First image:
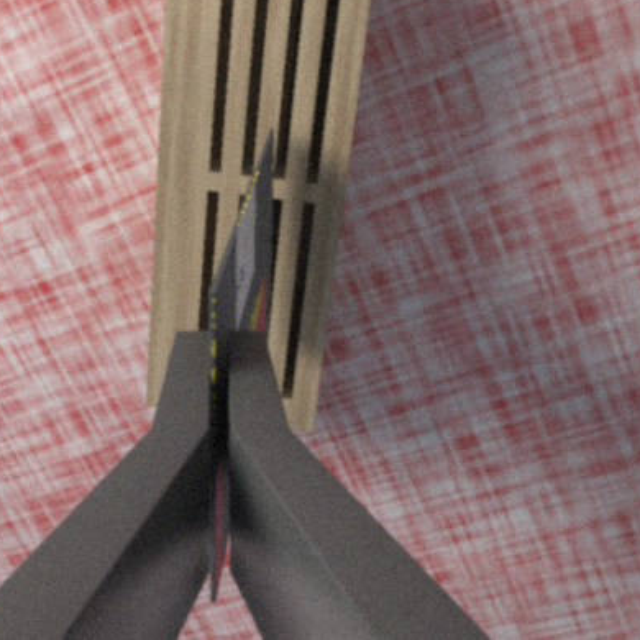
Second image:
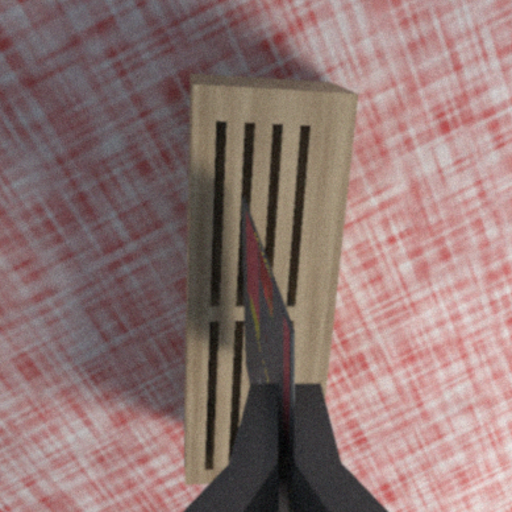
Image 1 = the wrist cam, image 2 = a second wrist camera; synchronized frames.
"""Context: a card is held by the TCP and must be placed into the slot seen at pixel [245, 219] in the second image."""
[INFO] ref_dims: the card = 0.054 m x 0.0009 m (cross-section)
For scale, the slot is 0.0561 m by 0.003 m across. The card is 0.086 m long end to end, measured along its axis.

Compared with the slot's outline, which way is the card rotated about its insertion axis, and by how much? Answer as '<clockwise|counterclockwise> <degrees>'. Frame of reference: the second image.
counterclockwise 4
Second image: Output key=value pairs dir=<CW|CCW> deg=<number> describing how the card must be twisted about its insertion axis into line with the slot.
dir=CW deg=4
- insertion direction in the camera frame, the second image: [-0.16, -0.36, 0.92]
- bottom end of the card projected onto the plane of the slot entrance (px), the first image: (271, 231)
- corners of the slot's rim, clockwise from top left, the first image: (271, 197), (283, 199), (262, 395), (251, 393)
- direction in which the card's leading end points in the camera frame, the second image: [-0.16, -0.36, 0.92]
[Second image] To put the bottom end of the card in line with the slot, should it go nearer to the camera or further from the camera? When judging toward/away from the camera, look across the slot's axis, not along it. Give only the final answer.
nearer
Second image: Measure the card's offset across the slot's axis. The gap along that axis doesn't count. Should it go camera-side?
Yes.
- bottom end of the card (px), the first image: (270, 235)
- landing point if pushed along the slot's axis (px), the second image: (244, 280)
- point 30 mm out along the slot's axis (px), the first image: (252, 362)
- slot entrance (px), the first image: (266, 300)
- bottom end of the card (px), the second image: (244, 284)
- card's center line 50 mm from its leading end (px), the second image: (266, 367)
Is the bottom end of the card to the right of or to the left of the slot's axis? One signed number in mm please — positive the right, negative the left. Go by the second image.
-5.4
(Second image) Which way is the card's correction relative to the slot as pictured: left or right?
Right
